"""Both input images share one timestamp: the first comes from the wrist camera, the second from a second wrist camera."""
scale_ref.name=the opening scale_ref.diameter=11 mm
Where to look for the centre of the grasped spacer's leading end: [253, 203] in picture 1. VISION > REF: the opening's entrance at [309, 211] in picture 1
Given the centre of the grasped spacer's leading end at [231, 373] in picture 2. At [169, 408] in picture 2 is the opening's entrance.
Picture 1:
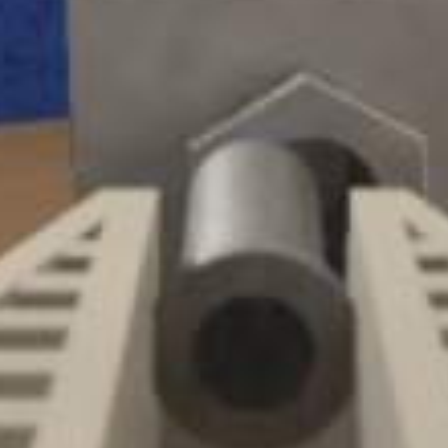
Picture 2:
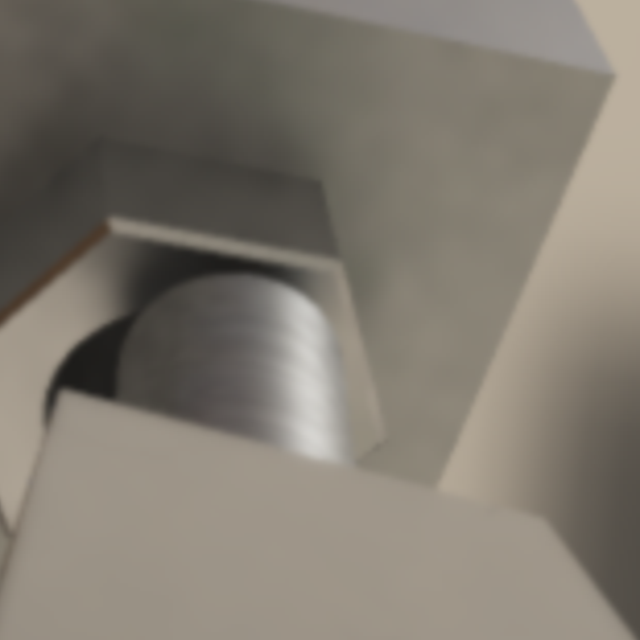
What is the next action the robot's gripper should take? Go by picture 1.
Swing the grasped spacer's rear end 5° right and 8° up in the image, pivoting on its tip. Shift the grasped spacer 4.3 mm right and 1.1 mm down in the image. Then slide it straight in.
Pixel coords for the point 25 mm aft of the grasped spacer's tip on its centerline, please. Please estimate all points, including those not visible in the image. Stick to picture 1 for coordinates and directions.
[253, 328]
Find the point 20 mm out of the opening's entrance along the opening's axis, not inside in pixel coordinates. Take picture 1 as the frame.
[343, 265]
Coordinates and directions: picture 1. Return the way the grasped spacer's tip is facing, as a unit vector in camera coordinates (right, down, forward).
[0.00, -0.22, 0.97]
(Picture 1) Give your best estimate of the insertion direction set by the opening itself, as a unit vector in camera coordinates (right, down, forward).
[-0.08, -0.09, 0.99]
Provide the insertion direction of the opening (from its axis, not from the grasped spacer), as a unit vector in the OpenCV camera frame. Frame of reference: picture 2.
[-0.11, -0.47, 0.87]
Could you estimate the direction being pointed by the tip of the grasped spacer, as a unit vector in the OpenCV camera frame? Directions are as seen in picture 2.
[0.00, -0.37, 0.93]
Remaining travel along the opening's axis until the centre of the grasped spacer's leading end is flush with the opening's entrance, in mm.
2.6 mm
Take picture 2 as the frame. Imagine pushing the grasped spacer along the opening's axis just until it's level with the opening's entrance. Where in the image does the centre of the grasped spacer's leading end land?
[224, 335]
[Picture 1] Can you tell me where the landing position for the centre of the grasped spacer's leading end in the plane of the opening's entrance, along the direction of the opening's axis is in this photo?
[250, 197]
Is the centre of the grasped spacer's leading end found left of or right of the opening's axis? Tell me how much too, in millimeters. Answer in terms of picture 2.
right, 2.8 mm
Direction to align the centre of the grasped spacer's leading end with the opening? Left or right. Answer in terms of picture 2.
left
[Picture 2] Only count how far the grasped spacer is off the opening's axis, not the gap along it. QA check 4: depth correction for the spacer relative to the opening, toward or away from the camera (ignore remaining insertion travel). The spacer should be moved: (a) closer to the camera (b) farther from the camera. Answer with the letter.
b
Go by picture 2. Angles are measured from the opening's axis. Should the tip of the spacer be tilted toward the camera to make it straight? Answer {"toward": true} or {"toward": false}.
{"toward": true}
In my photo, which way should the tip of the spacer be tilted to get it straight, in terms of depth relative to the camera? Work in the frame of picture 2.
Toward the camera
